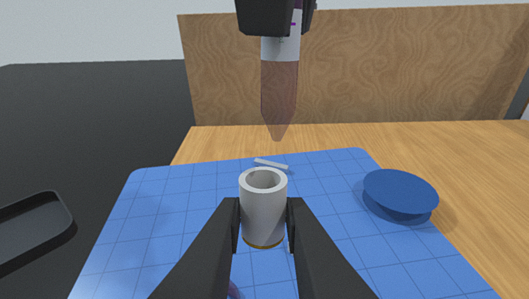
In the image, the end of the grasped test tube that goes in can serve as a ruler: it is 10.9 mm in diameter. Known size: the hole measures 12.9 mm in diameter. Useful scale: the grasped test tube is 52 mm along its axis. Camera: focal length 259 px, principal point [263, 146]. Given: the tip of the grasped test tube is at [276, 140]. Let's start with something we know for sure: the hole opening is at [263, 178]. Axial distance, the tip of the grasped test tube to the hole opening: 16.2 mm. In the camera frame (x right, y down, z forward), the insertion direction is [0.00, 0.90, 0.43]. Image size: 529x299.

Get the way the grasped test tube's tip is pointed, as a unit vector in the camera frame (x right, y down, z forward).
[-0.01, 0.91, 0.41]

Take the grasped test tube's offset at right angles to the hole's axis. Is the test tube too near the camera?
Yes

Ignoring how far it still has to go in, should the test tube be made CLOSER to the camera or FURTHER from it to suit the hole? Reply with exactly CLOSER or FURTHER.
FURTHER

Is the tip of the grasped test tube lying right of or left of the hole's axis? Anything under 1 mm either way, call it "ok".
Right

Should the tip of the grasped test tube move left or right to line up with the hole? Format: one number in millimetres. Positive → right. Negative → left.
-4.6

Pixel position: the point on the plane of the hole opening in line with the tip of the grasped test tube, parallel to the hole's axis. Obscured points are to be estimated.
[275, 181]
